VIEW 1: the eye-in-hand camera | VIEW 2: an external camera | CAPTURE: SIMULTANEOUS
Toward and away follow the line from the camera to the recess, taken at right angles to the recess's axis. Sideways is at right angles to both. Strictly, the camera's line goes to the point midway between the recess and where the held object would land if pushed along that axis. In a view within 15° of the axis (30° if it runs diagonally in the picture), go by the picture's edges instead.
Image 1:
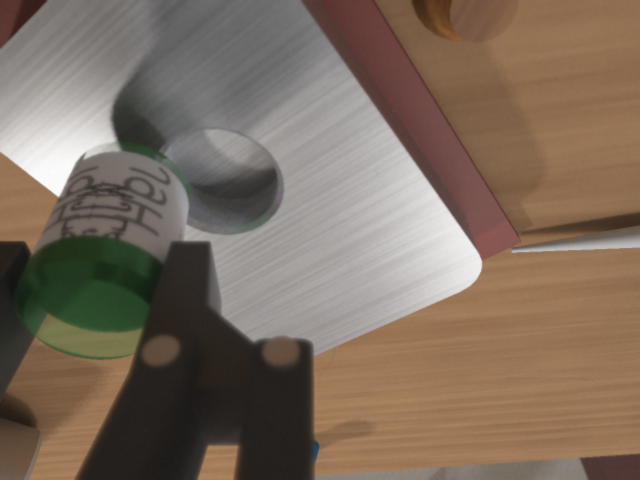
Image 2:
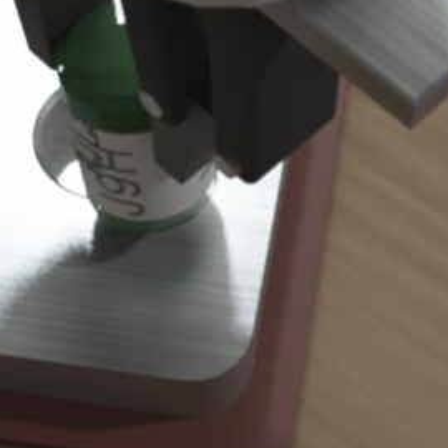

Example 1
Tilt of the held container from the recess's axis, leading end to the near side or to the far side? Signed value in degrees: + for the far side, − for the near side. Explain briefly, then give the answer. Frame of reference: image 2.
If it were straight, the held container would be seen about 31° from end-on
It's seen about 36° from end-on
Its tail end leans 36 - 31 = 5° to the far side, so its leading end points to the near side
Answer: -5

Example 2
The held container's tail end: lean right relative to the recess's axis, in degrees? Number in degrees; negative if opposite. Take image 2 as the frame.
-3

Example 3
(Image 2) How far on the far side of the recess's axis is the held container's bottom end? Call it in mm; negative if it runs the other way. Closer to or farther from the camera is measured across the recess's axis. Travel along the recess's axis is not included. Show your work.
Image 2: leading end at (152, 182), recess at (111, 133)
Image 1: leading end at (132, 185), recess at (218, 185)
Let g be the gap along the axis, d the offset away from image 2's camera, and s the offset to the right in image 2
s ≈ 6.3 mm
In image 2 it looks -9.7 mm out along the axis: 0.55 g + 0.84 d - 0.02 s = -9.7
In image 1 it looks -17.3 mm across the axis (right is positive): 0.95 d - 0.31 s = -17.3
Solving: g = 7.3 mm, d = -16.2 mm
Answer: -16.2

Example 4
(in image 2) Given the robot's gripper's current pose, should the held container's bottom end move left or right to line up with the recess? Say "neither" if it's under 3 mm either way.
left
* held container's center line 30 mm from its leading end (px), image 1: (102, 289)
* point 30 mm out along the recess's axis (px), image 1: (194, 278)
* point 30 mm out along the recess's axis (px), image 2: (99, 37)
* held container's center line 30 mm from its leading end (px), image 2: (132, 75)
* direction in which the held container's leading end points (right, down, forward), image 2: [0.01, 0.59, 0.81]
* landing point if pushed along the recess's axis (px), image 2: (154, 203)
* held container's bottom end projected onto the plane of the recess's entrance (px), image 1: (141, 167)
